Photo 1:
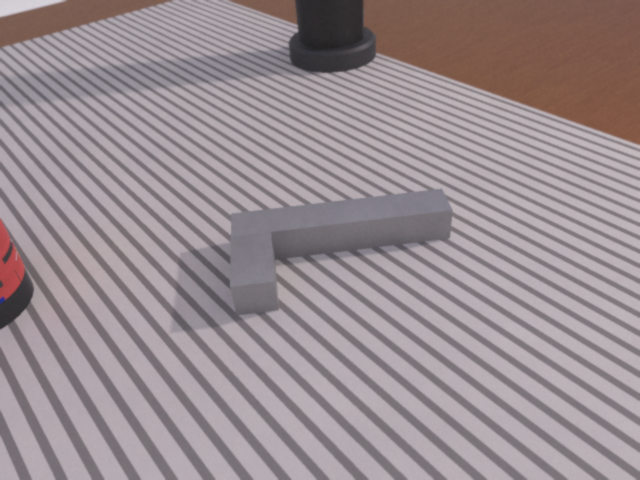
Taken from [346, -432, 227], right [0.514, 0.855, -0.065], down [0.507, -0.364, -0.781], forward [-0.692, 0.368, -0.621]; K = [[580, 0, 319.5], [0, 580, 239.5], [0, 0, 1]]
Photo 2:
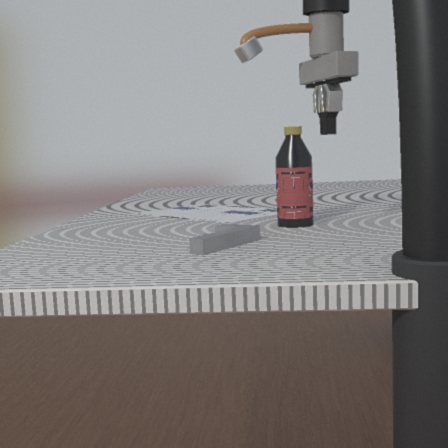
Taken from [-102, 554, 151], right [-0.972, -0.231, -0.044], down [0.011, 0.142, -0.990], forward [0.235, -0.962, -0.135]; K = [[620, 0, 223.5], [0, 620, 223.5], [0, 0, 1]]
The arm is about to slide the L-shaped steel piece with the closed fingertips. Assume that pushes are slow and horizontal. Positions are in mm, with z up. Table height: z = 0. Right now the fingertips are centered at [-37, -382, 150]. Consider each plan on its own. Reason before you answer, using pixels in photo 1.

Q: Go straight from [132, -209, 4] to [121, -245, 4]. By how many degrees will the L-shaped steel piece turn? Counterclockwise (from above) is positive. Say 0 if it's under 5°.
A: Center of mass: [320, 236]
Path: [470, 215] to [414, 227]
Looking along the push, its line passes 1 mm left of the center of mass.
That leaves almost no lever to turn it.
Answer: 0

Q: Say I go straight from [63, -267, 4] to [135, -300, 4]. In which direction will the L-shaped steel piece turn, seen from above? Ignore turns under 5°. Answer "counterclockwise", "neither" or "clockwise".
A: Center of mass: [320, 236]
Path: [335, 196] to [353, 272]
Looking along the push, its line passes 15 mm left of the center of mass.
Pushing on the left turns it clockwise.
Answer: clockwise
